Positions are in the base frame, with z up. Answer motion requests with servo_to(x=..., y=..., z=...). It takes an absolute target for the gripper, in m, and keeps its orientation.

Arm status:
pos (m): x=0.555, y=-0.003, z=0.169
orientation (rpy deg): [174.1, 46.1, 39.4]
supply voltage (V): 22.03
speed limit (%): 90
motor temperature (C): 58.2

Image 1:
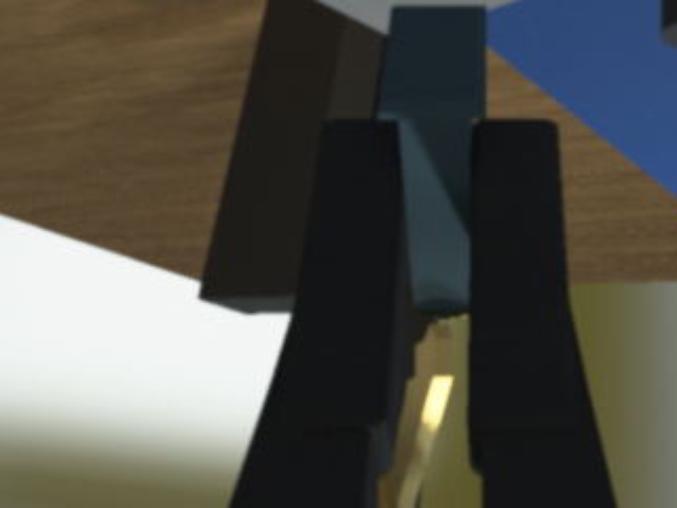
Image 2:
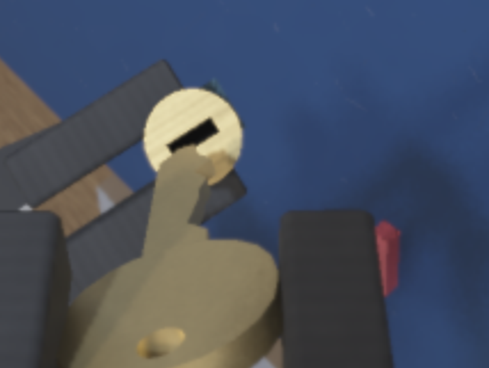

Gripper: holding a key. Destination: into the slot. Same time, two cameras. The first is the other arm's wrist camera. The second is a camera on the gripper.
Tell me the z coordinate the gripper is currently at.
0.169
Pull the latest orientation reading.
[174.1, 46.1, 39.4]
